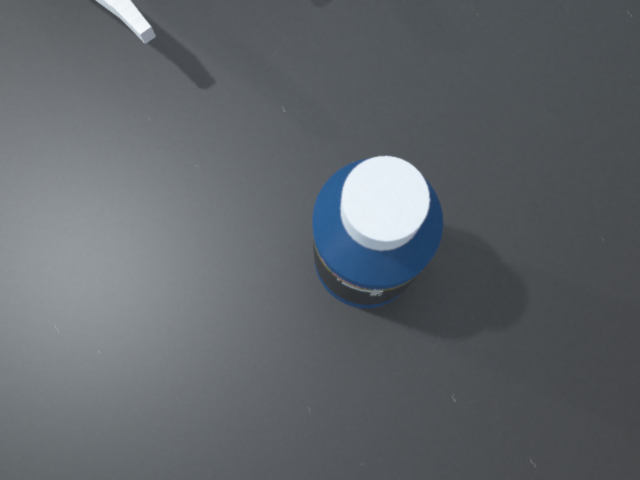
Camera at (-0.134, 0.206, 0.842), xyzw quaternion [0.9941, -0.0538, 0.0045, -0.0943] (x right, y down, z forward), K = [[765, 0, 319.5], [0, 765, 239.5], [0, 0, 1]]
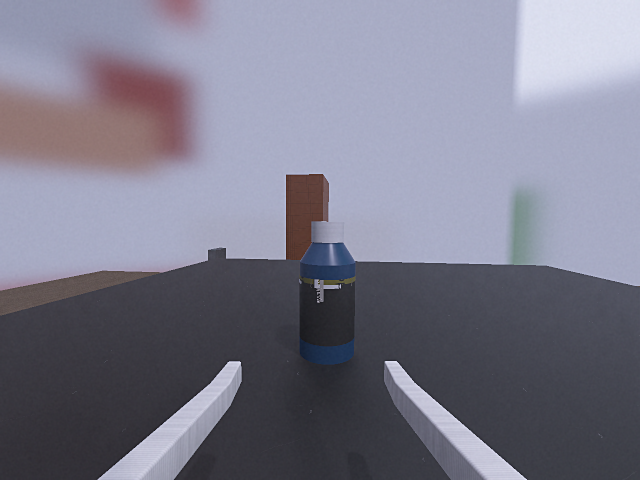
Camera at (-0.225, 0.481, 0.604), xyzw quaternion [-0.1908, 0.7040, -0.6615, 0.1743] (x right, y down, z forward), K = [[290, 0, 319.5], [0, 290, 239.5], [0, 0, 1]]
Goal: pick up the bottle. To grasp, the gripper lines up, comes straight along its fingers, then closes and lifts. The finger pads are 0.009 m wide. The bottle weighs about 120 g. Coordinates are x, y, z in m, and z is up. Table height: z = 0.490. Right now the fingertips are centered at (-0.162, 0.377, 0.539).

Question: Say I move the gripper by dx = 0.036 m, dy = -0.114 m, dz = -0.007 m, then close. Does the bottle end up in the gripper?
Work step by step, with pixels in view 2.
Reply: Open fingertips: (309, 308) and (383, 308)
Their height above the table: 0.042 m
Way in: a finger hits the bottle at (309, 306).
Answer: No

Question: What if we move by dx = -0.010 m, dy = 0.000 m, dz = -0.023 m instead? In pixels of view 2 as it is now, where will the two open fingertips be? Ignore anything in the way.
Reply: (258, 431) and (405, 430)

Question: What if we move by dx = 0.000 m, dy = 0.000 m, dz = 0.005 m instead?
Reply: (241, 361) and (384, 360)

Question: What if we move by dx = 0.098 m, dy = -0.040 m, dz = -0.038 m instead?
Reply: (183, 363) and (269, 362)

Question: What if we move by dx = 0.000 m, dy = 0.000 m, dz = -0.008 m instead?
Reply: (241, 389) and (383, 388)

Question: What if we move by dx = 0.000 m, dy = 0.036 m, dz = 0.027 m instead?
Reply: (157, 340) and (351, 339)

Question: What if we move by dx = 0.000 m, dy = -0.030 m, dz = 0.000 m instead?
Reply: (284, 346) and (401, 346)

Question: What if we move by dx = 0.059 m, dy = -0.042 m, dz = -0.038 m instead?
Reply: (223, 376) and (316, 375)

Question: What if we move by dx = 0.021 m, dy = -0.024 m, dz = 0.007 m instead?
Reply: (244, 329) and (359, 329)
